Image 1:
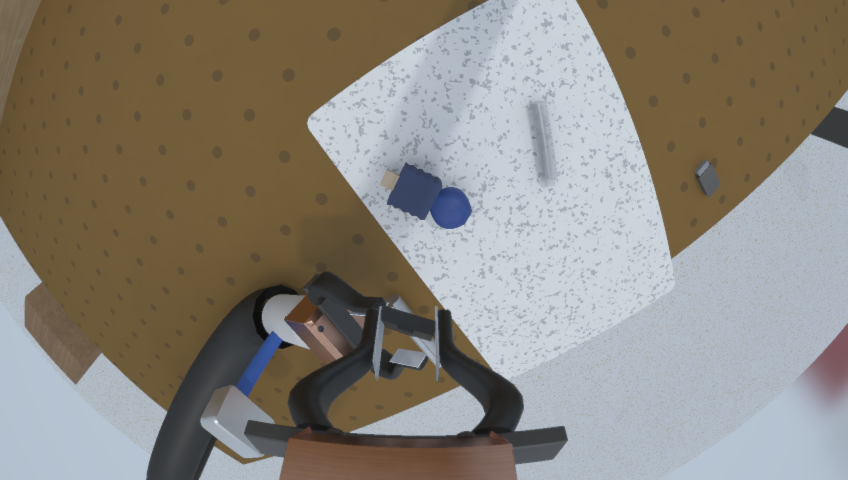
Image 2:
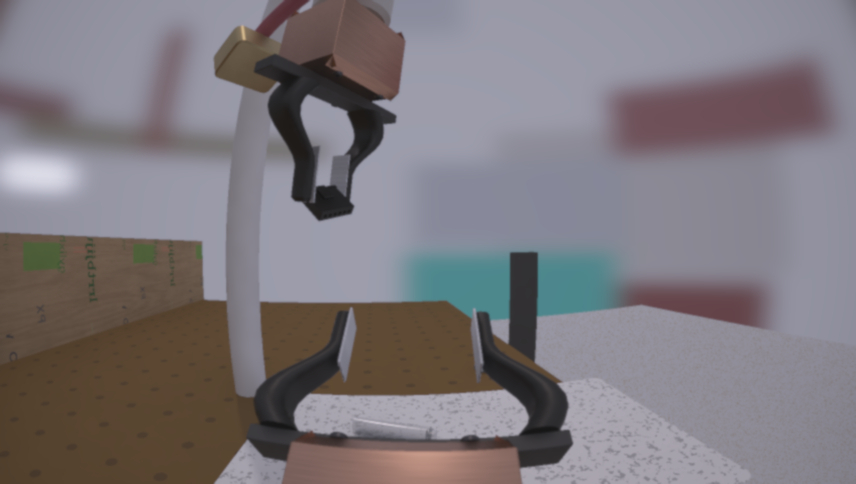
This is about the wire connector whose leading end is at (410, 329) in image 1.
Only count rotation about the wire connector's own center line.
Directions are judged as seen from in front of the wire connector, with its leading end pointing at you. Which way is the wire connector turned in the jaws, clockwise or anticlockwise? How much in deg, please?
anticlockwise, 17°
